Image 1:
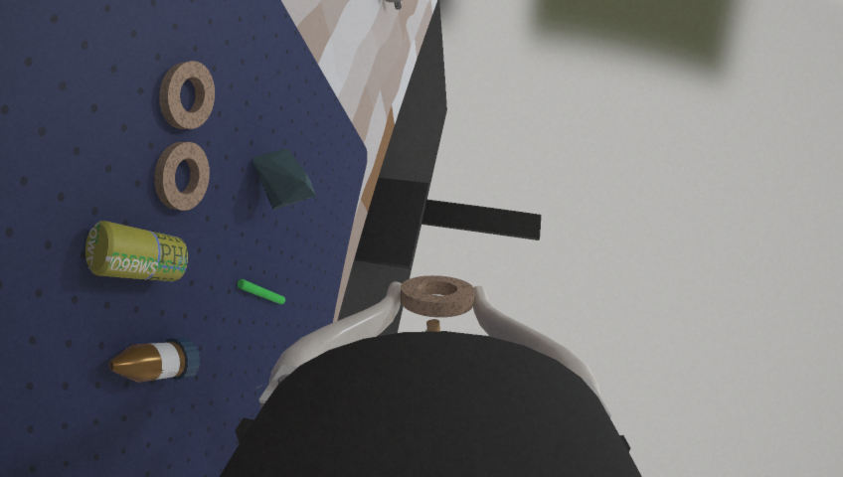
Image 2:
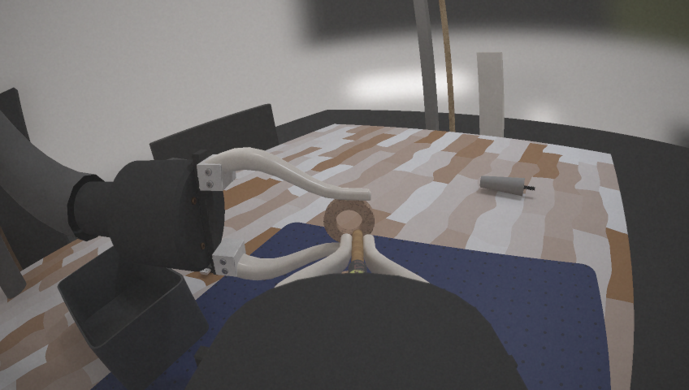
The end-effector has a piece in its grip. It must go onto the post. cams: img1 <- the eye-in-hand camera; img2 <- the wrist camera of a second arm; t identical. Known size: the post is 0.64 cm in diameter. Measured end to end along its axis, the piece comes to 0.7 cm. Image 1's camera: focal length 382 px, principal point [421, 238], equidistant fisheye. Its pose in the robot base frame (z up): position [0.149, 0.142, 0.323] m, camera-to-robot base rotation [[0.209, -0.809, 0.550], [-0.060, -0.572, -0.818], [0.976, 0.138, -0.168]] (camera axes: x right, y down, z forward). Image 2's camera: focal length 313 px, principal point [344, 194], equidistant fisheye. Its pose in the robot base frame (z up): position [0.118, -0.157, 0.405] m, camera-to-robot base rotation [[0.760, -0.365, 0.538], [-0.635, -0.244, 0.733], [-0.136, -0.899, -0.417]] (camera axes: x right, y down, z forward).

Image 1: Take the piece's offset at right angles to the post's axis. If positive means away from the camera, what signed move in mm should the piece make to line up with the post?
+6 mm
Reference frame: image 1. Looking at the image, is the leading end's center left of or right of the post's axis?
Right
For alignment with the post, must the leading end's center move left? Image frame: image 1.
Yes
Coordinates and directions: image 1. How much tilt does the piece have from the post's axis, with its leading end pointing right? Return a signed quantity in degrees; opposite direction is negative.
-8
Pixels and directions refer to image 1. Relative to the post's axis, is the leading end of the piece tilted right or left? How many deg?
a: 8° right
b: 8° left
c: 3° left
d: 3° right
b
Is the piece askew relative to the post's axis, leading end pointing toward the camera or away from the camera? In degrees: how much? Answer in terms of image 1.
Away, 1°
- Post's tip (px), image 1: [432, 322]
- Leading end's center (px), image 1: [437, 301]
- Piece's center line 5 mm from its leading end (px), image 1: [437, 291]
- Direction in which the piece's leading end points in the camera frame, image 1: [-0.04, 0.97, 0.24]
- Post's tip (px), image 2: [357, 234]
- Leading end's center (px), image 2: [349, 222]
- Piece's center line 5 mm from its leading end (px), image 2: [349, 219]
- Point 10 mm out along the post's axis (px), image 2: [357, 228]
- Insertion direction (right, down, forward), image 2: [-0.04, 0.23, -0.97]
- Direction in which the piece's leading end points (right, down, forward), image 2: [-0.03, 0.37, -0.93]
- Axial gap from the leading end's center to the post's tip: 13 mm
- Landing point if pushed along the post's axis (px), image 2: [348, 229]
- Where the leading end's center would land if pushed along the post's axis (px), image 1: [439, 326]
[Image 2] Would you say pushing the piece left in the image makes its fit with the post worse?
Yes
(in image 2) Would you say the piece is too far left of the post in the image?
Yes
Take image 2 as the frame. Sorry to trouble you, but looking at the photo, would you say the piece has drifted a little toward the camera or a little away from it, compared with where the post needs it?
toward
